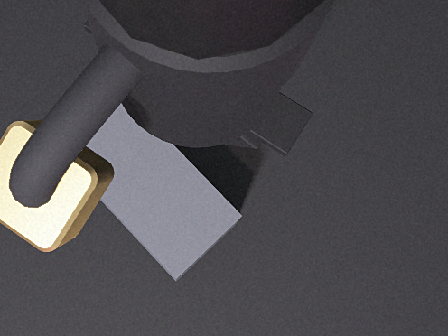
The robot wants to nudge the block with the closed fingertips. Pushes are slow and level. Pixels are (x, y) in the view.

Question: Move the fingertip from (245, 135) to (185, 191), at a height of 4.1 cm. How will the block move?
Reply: It slides, and turns clockwise by about 20° (seen from above).
